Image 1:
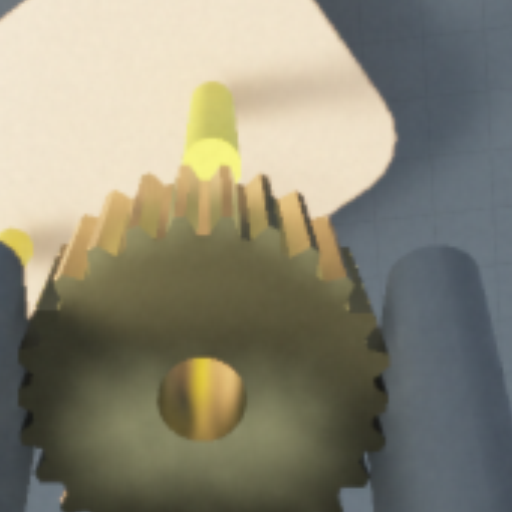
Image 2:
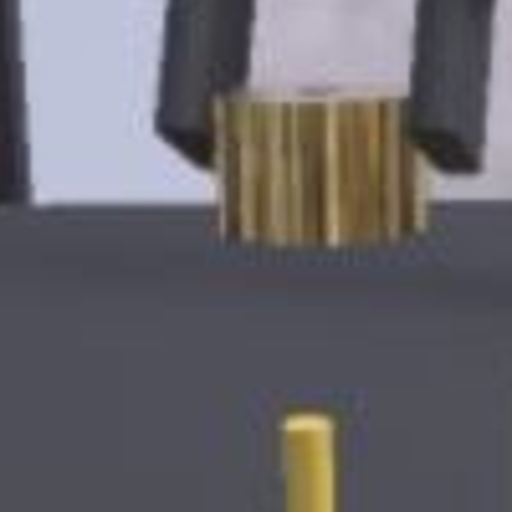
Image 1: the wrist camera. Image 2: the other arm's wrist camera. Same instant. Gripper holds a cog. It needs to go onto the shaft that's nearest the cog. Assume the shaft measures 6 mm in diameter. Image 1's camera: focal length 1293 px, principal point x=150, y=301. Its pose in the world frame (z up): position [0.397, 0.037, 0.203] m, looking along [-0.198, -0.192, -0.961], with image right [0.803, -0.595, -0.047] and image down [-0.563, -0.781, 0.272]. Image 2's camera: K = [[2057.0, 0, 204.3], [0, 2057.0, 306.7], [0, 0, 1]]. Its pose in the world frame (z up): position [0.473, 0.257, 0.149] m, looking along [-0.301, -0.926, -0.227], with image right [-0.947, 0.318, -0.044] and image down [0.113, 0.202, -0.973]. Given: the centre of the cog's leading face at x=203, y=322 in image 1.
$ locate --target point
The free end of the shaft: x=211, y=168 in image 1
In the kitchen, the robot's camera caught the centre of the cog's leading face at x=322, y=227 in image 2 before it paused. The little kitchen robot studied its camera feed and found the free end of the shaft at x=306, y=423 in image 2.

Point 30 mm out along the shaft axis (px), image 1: x=210, y=235
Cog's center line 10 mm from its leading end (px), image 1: x=202, y=363
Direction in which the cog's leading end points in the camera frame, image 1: [0.05, -0.30, 0.95]
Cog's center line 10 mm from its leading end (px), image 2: x=320, y=150
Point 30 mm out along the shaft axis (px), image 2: x=299, y=193
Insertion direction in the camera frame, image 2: [0.04, 0.97, 0.23]
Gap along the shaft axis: 0.0239 m
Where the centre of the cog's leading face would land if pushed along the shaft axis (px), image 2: x=328, y=404
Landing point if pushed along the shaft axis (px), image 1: x=205, y=254
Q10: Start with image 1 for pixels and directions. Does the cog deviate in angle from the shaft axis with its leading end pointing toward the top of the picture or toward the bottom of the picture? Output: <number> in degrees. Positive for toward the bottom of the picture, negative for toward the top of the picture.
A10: -1.8
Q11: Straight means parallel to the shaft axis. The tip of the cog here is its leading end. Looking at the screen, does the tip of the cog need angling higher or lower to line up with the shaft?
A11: Lower
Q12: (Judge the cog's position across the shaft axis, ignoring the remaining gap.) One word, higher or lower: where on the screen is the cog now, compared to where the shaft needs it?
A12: lower
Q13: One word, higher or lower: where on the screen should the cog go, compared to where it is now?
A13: higher
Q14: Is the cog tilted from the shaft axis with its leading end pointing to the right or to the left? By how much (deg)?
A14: 0.0°
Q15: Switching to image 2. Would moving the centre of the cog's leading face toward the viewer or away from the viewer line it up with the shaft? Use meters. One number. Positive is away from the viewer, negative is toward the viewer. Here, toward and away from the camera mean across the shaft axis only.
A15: -0.0084
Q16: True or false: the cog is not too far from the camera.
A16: False
